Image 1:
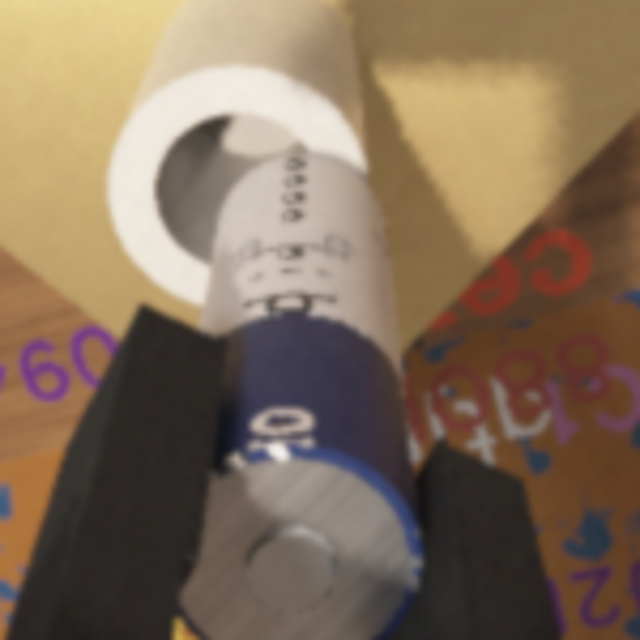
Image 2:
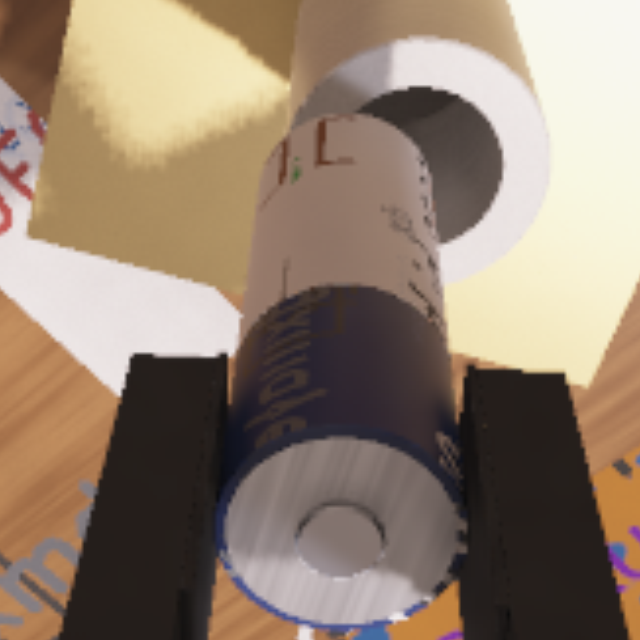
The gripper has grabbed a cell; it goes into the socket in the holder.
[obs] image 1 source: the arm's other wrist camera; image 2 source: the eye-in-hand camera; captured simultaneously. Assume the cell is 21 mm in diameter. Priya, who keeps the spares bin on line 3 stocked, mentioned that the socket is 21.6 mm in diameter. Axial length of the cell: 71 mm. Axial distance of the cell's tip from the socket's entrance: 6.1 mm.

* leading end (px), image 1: (302, 234)
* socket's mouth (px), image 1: (238, 192)
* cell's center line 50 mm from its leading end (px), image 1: (295, 437)
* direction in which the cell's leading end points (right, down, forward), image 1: [-0.01, -0.26, 0.96]
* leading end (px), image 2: (344, 194)
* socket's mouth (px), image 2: (415, 170)
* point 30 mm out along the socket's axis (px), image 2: (425, 278)
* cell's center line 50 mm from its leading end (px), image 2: (341, 408)
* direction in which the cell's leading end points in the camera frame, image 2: [0.09, -0.53, 0.84]
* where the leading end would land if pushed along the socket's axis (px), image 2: (344, 175)
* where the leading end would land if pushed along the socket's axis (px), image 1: (302, 216)
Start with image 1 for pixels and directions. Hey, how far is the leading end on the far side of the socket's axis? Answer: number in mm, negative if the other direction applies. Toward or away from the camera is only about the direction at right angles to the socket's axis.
2.4
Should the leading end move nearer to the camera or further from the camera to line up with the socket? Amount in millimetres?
nearer, 2.4 mm
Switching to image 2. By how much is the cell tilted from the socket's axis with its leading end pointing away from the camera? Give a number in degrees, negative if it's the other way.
0.0
